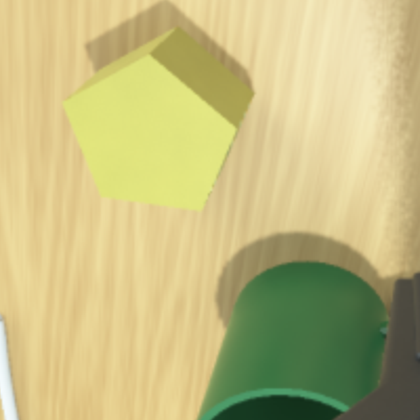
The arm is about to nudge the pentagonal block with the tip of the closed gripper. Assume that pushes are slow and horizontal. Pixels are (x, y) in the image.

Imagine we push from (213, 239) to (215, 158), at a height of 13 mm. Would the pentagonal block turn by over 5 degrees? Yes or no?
Yes
